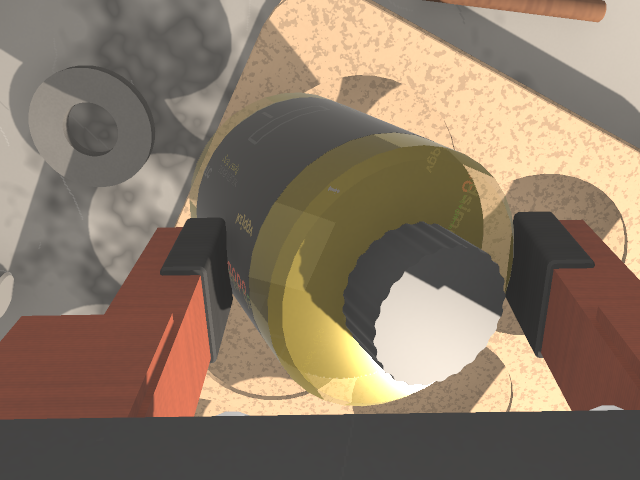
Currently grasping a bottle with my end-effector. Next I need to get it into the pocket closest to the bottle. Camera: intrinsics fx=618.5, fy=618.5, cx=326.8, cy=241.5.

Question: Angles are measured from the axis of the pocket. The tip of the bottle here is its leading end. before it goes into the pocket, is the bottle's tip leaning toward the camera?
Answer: no

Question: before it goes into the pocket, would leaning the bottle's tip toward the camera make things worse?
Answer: no

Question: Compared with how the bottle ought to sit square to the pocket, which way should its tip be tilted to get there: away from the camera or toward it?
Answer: Toward it

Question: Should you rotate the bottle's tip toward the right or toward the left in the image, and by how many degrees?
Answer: Toward the right, 25°

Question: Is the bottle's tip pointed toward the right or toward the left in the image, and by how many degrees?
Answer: Toward the left, 25°

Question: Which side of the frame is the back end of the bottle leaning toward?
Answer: Right

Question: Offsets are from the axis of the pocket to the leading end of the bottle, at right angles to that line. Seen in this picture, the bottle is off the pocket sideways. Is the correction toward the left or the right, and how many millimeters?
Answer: Toward the right, 21 mm

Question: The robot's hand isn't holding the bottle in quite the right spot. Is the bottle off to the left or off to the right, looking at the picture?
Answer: It's off to the left.

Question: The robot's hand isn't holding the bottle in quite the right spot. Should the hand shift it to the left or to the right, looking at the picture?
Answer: It should shift it to the right.

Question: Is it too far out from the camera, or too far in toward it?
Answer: Too far out from the camera, 1 mm.

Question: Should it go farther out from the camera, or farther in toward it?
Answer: Farther in toward the camera, 1 mm.

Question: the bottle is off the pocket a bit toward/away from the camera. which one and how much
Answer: away, 1 mm
